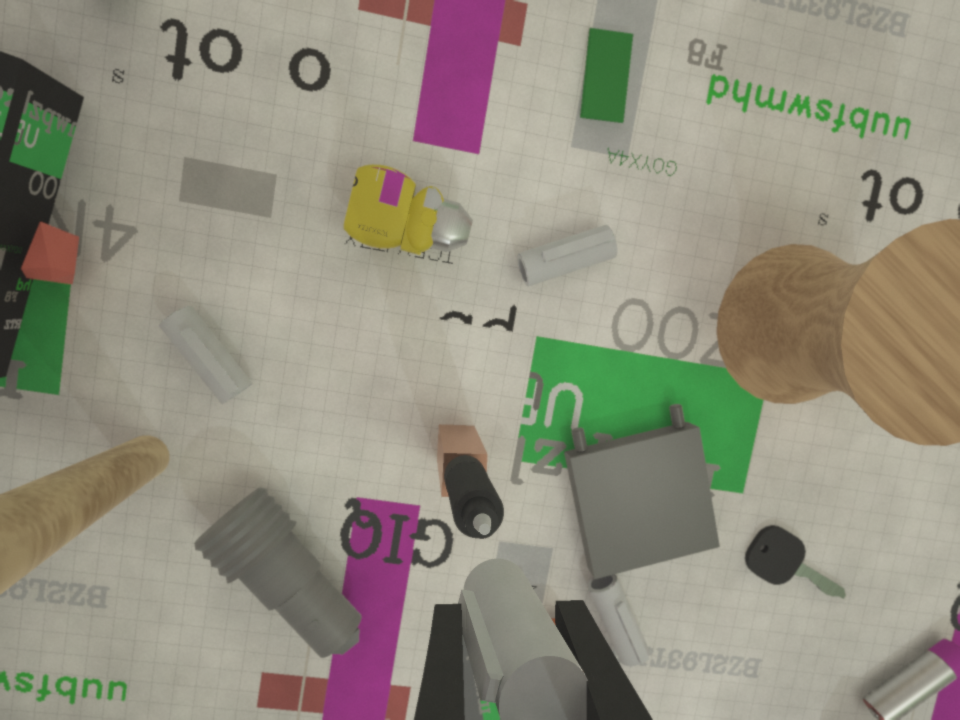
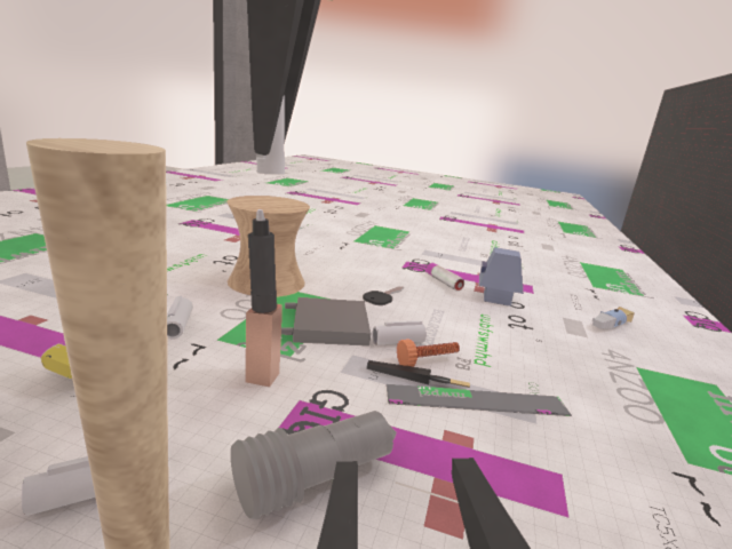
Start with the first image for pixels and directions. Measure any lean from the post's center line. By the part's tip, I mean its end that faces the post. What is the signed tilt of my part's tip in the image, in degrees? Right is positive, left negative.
-3°

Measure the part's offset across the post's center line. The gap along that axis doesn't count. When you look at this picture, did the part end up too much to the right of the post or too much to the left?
left

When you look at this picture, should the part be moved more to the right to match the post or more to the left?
right

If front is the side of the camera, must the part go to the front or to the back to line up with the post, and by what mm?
To the front, 6 mm.

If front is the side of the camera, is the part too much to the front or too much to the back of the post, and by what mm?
Too much to the back, 6 mm.

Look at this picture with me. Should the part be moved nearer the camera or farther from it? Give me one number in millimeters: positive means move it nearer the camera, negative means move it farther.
+6 mm
